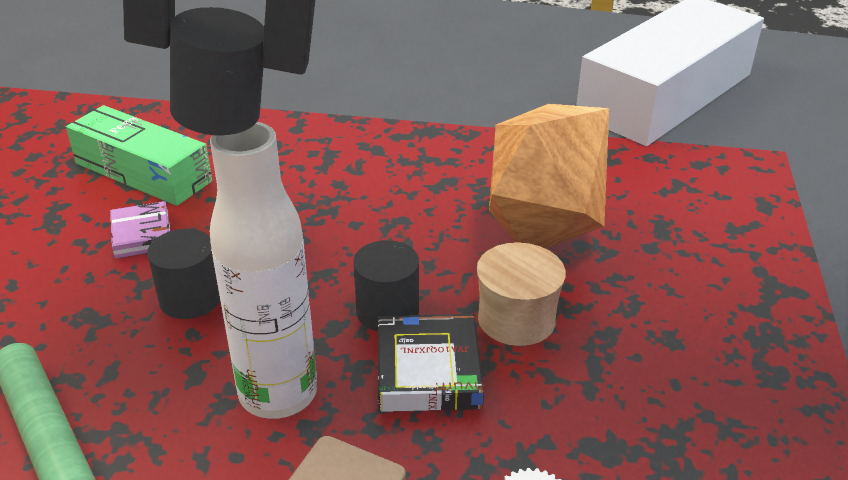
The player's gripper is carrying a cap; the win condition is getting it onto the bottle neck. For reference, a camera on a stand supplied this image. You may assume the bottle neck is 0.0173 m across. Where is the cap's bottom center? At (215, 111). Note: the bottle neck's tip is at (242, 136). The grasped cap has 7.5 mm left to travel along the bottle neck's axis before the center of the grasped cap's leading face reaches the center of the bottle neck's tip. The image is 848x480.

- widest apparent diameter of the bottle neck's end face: 66 px
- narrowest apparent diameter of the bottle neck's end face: 34 px
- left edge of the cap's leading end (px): (169, 110)
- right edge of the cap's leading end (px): (259, 112)
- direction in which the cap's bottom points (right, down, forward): [-0.17, 0.77, 0.62]
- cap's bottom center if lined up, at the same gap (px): (239, 112)
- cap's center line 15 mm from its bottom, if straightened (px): (207, 59)
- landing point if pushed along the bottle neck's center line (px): (219, 136)
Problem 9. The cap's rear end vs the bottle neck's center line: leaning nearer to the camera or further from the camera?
nearer
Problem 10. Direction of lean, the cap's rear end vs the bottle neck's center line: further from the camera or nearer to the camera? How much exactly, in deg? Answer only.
nearer, 3 deg
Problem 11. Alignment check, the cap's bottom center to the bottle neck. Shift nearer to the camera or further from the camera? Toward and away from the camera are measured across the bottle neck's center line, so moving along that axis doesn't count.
nearer
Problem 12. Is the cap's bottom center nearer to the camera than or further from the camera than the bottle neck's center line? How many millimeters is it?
further, 1.7 mm
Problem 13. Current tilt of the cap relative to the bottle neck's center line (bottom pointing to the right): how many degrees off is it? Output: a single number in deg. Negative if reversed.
-9
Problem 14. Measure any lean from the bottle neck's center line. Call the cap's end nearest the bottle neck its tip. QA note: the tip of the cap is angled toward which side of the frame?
Left
